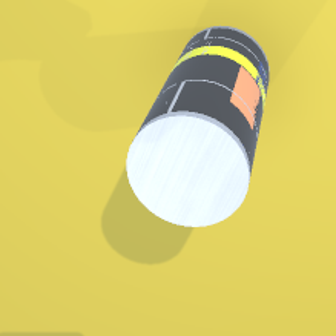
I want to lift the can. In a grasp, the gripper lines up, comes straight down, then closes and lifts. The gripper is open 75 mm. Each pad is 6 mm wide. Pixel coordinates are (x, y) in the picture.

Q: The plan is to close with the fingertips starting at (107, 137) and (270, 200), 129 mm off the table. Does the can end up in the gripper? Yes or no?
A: Yes
